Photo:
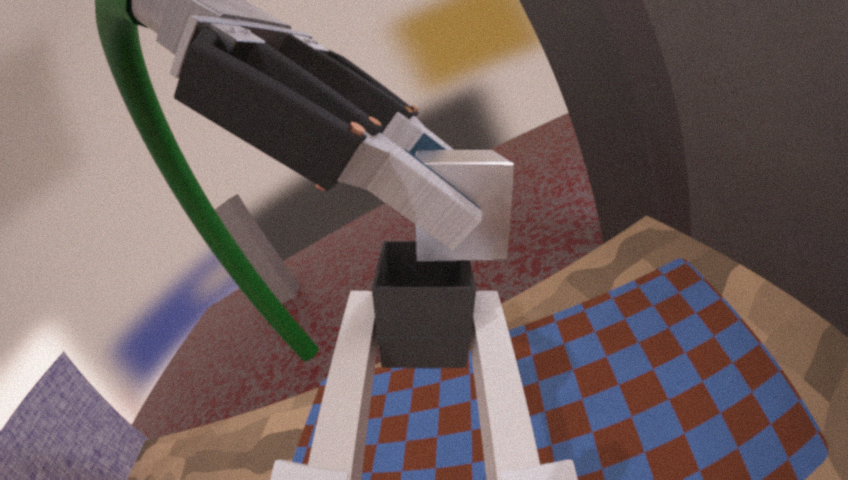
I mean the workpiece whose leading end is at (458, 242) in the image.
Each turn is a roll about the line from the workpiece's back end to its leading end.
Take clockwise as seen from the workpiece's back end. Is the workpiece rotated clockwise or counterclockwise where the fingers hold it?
counterclockwise
